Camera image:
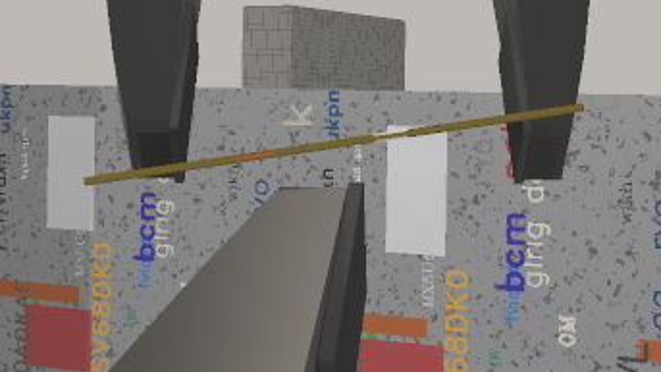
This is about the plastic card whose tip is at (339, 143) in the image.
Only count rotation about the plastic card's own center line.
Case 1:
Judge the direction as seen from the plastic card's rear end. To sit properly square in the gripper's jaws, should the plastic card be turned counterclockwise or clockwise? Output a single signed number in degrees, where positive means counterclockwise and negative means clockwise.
9
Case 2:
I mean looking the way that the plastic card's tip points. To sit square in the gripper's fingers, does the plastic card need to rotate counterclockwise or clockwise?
Counterclockwise
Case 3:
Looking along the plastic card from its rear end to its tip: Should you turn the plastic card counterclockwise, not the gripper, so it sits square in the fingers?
Yes
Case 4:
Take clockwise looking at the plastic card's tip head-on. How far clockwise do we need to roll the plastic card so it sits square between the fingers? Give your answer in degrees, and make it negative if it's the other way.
9
